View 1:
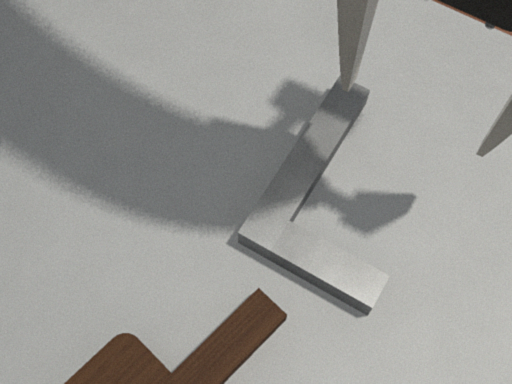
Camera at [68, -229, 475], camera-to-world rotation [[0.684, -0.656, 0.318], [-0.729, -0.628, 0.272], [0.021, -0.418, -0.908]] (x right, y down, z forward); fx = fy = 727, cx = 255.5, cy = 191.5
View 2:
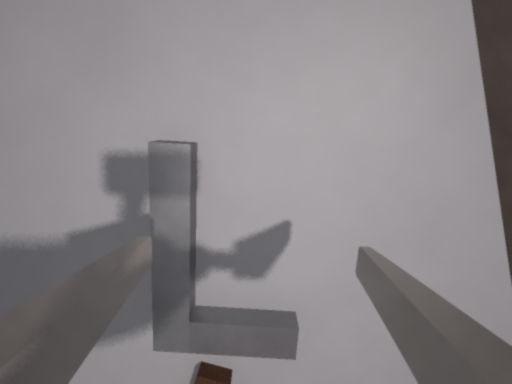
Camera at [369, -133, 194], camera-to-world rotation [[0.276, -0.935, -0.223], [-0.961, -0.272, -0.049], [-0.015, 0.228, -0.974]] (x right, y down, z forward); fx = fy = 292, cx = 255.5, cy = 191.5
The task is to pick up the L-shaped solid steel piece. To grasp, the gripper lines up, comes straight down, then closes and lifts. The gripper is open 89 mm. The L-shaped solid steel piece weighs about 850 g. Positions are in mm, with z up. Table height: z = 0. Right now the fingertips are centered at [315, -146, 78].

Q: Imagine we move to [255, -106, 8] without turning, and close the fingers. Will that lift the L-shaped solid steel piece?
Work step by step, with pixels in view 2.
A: Open fingertips: [115, 270] and [241, 276]
Their height above the table: 8 mm
Way in: clear.
The fingers overlap it by 11 mm from their tips.
Width at the pads: 25 mm
Once gripped, the pads press on it head-on.
Weight: about 850 g
Center of mass: [199, 279], 17 mm horizontally from the middle of where it's gripped
The pads can hold that.
Answer: Yes

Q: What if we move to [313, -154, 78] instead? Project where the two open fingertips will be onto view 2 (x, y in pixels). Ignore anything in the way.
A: [169, 259] and [372, 269]

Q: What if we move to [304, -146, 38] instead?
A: [171, 238] and [326, 246]

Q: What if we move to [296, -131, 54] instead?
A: [132, 255] and [302, 263]

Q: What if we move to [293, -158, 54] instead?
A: [180, 273] and [348, 281]

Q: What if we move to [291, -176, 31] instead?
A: [218, 266] and [364, 273]

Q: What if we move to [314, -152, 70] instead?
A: [169, 248] and [362, 257]

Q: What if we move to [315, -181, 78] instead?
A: [228, 270] and [431, 279]
